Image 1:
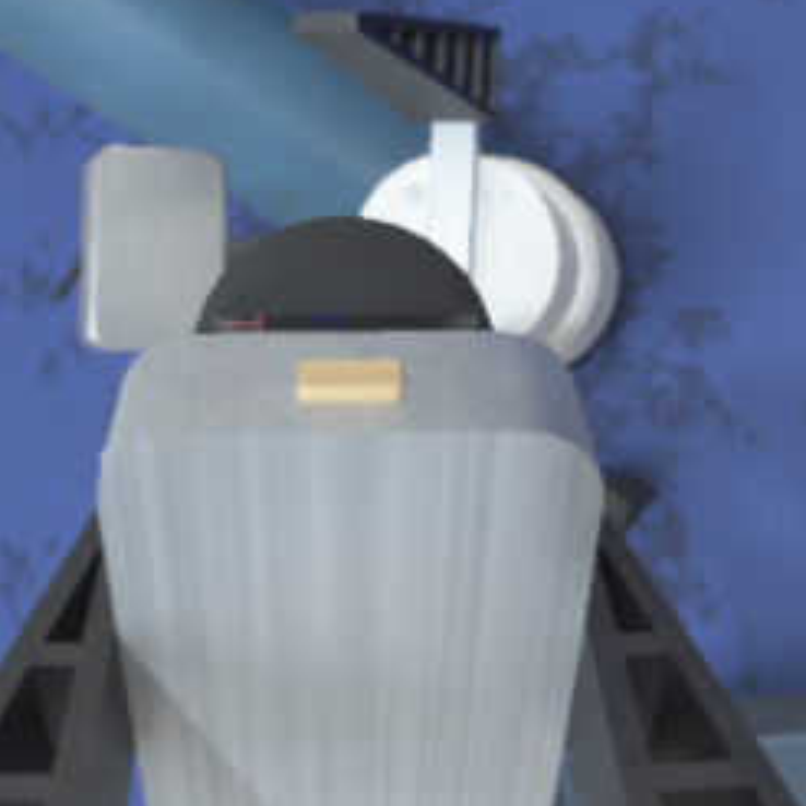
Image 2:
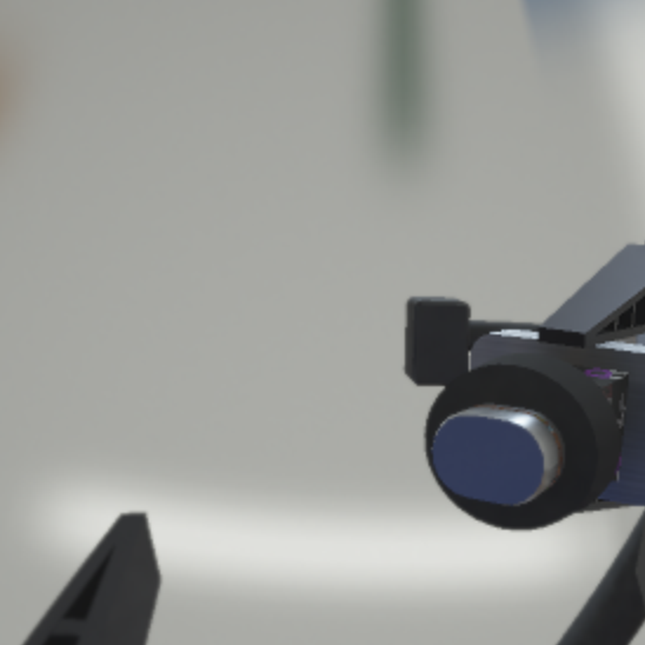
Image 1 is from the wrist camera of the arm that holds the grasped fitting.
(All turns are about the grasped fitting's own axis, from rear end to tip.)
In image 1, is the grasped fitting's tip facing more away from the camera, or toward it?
away

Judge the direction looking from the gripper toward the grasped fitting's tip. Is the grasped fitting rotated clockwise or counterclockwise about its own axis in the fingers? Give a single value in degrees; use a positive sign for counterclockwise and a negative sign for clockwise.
-1
